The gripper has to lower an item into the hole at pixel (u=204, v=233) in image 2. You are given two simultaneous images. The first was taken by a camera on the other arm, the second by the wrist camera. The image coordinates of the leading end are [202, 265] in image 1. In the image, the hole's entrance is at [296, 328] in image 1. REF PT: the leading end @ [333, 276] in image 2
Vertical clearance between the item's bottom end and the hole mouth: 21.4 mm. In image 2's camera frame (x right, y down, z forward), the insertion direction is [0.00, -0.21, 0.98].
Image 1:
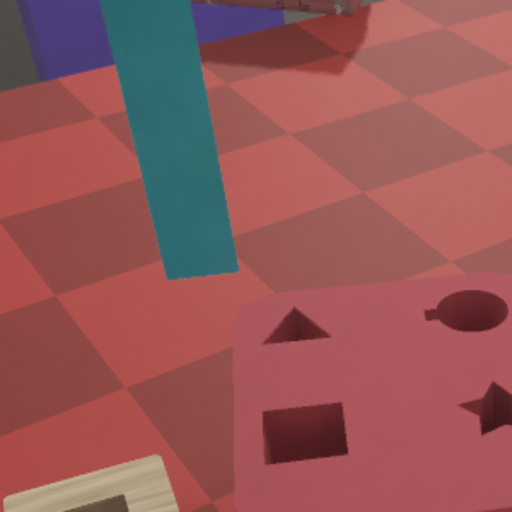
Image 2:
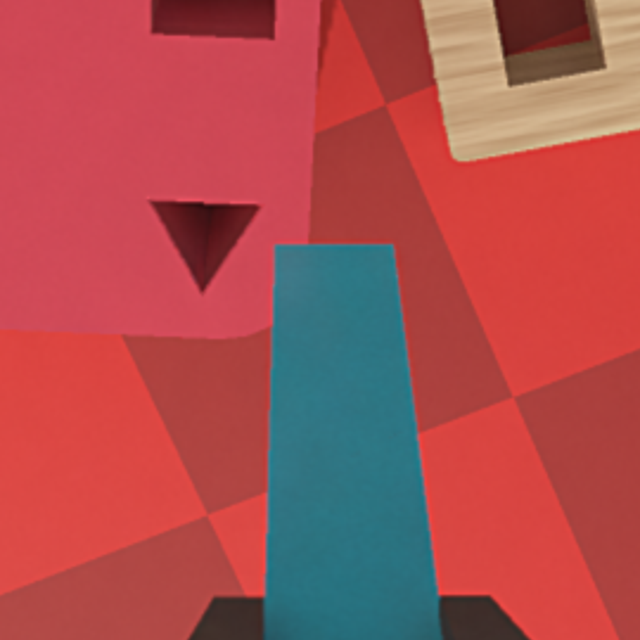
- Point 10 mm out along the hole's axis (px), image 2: [201, 264]
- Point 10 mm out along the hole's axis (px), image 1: [290, 291]
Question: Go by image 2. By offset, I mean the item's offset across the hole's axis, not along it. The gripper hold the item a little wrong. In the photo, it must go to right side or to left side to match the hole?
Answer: Left side
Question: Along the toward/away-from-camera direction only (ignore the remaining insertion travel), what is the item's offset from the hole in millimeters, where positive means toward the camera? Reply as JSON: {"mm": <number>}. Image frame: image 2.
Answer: {"mm": 4}
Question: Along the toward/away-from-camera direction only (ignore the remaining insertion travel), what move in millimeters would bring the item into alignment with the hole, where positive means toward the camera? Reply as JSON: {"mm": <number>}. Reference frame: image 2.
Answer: {"mm": -4}
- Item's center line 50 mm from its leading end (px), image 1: [151, 22]
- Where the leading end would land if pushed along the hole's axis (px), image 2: [330, 208]
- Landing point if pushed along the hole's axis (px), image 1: [220, 348]
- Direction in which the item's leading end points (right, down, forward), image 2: [0.00, -0.21, 0.98]
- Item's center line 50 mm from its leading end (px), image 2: [344, 494]
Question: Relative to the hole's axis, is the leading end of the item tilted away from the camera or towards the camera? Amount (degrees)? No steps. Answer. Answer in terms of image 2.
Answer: 0°
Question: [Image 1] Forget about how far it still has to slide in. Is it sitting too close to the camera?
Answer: Yes
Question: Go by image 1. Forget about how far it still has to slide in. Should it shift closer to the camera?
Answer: No
